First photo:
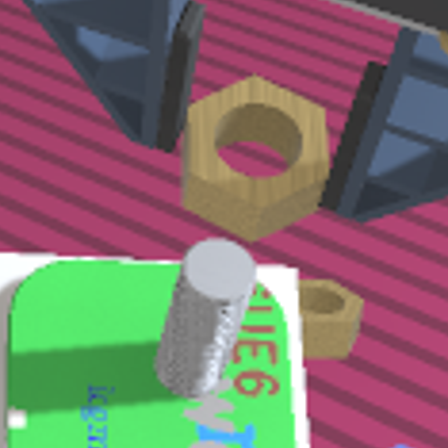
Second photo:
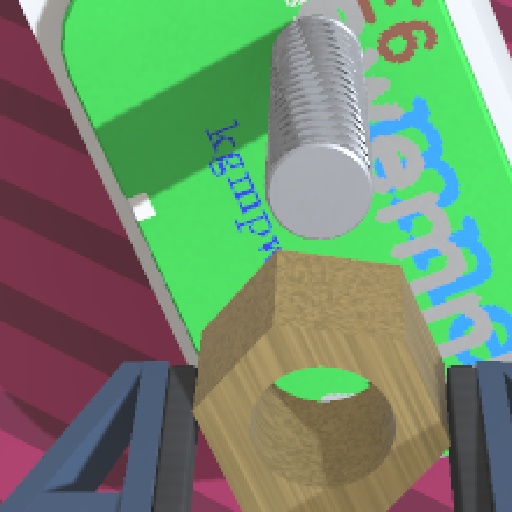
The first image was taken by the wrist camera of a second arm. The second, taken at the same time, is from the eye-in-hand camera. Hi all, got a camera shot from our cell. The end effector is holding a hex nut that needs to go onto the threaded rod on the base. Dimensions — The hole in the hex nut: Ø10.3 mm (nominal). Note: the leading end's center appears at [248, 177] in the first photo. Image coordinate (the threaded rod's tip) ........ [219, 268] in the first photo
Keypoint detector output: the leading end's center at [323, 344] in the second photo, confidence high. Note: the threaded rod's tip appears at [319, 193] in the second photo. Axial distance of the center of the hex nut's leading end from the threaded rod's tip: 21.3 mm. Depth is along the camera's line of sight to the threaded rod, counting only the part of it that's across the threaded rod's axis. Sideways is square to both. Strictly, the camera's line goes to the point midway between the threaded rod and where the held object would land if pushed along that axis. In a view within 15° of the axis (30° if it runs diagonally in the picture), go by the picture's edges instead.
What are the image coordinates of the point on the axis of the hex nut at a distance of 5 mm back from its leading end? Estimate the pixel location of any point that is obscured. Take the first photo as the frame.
[253, 155]

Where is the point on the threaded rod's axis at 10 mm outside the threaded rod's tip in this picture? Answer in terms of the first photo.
[232, 227]

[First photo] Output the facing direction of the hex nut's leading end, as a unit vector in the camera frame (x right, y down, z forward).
[0.06, 0.48, 0.87]

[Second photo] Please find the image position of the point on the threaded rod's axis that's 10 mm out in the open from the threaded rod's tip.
[321, 258]

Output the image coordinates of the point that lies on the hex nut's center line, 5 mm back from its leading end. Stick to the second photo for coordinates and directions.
[322, 392]

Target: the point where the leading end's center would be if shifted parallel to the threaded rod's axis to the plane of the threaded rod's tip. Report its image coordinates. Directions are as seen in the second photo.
[320, 193]

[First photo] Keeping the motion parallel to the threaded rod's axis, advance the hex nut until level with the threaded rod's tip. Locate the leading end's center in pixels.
[219, 268]

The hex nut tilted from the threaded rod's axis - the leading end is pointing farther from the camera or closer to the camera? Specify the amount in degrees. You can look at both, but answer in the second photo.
4 deg closer
